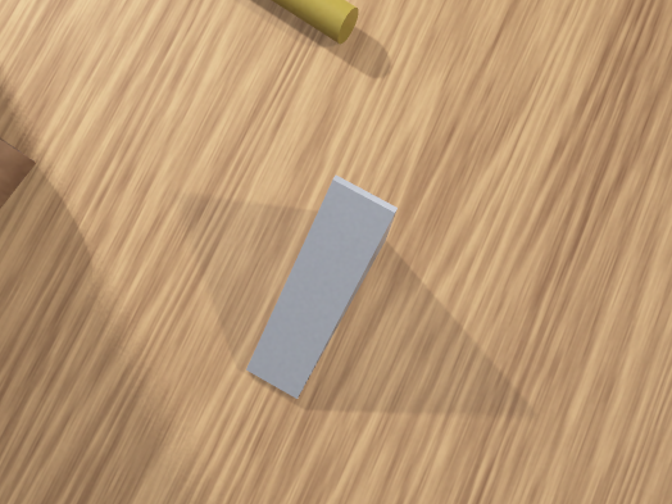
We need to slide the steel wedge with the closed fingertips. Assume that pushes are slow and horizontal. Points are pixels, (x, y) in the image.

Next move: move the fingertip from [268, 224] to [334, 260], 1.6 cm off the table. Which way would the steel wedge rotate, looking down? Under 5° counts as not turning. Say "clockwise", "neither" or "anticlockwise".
clockwise
